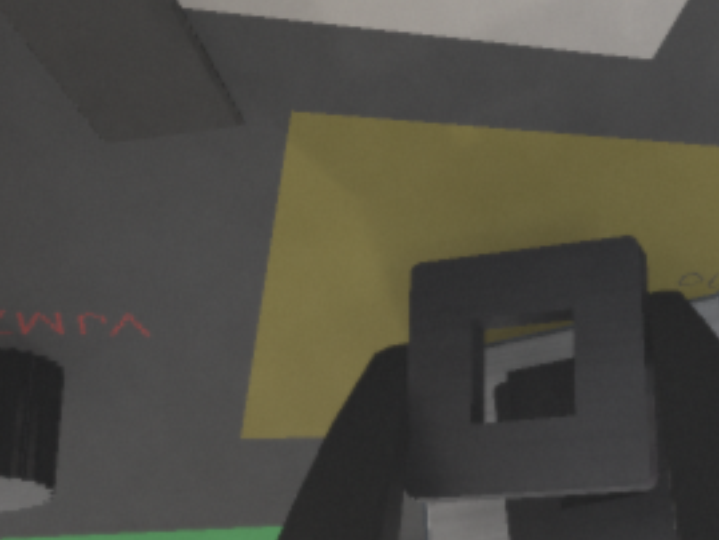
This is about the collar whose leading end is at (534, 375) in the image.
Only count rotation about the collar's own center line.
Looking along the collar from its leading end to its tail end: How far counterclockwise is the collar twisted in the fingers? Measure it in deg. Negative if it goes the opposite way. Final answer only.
7
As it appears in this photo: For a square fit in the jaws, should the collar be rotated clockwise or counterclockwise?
counterclockwise
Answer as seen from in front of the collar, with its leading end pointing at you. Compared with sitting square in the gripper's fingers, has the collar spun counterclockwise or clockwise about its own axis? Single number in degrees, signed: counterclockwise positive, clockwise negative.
7
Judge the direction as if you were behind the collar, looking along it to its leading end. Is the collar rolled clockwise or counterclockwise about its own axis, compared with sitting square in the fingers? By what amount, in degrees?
7° clockwise
